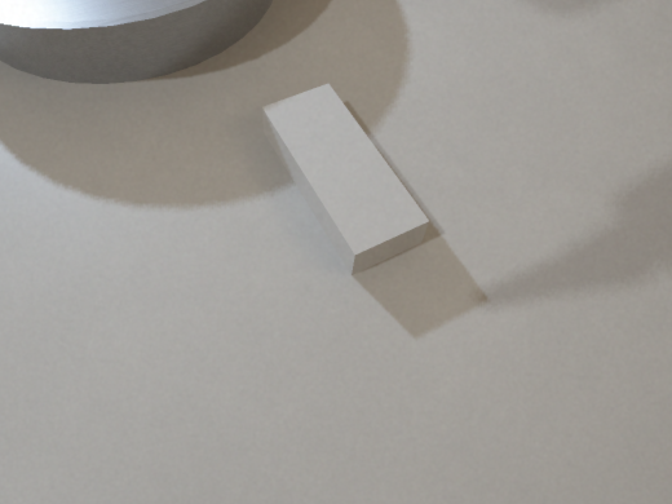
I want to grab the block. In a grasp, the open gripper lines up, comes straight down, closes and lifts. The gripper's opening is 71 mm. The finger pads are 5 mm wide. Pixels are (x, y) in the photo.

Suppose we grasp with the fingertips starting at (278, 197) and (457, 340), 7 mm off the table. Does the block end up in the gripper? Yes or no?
No
